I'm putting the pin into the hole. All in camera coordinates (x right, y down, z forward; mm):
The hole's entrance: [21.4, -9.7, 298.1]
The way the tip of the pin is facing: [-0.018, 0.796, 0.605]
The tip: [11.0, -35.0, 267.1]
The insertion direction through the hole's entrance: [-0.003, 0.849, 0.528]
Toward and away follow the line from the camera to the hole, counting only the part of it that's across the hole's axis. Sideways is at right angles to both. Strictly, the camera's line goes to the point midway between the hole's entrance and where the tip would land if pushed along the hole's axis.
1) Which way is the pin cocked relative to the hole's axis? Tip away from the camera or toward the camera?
Away

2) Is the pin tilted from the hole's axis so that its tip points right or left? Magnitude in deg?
1 degree left

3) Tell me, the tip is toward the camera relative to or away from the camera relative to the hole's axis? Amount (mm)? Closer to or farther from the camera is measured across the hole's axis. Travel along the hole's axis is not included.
14 mm toward

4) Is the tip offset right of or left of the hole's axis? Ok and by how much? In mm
10 mm left
